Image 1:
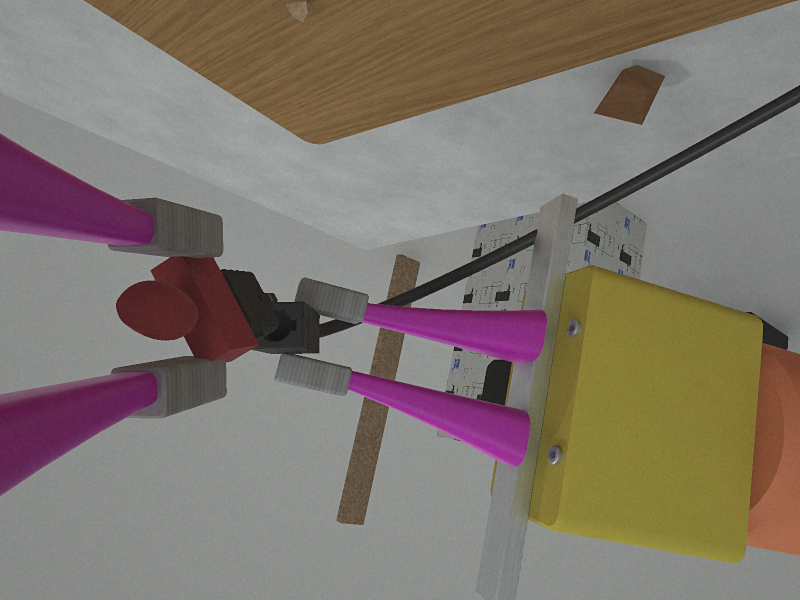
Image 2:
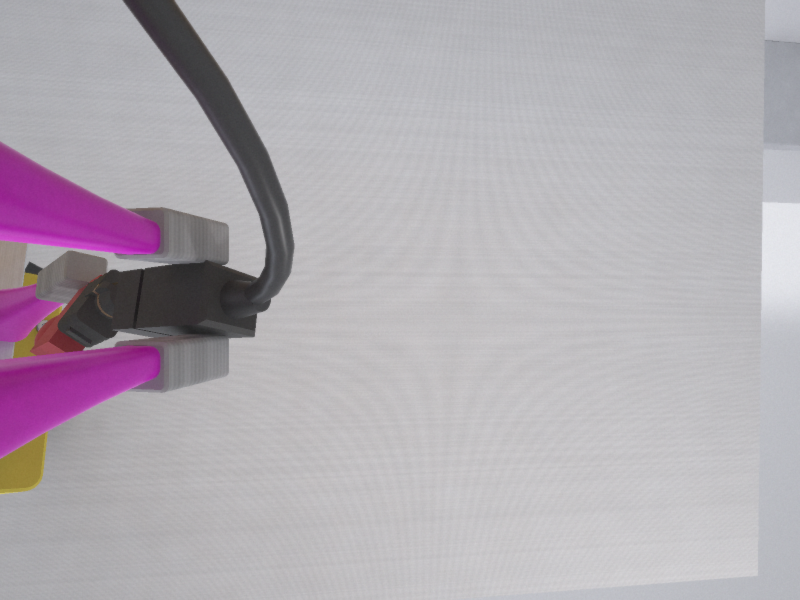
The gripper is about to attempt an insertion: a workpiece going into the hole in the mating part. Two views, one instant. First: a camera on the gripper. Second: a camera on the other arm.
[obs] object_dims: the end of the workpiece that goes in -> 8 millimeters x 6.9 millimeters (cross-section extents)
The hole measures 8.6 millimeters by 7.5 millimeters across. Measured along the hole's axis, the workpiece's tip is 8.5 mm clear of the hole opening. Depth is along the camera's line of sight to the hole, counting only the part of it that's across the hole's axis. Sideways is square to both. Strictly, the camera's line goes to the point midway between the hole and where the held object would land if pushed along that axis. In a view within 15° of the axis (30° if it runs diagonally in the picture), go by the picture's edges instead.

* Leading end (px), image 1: (261, 307)
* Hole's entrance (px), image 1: (275, 324)
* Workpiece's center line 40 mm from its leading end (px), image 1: (141, 310)
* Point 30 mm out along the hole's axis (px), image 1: (234, 307)
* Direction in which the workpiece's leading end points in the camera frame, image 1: [0.21, 0.00, 0.98]
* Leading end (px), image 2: (124, 296)
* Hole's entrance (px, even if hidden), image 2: (145, 307)
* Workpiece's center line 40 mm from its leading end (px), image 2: (48, 336)
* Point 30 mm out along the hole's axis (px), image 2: (56, 315)
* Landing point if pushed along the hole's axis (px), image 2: (151, 293)
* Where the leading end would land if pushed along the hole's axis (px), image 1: (271, 312)
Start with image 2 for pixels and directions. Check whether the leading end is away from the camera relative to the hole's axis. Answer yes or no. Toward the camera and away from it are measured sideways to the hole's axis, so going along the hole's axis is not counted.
Yes
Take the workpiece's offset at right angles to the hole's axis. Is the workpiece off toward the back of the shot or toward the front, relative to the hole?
Toward the back
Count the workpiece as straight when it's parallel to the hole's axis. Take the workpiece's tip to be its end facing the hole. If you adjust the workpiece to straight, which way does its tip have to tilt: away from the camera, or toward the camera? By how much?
Away from the camera, 8 degrees
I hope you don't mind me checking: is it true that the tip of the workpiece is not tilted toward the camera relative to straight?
No
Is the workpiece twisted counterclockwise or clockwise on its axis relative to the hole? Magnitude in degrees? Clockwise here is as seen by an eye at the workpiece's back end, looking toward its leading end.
Counterclockwise, 28°
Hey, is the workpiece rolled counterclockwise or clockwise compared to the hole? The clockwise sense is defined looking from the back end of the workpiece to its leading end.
Counterclockwise
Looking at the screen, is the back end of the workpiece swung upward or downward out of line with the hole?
downward
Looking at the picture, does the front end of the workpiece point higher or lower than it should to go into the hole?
higher
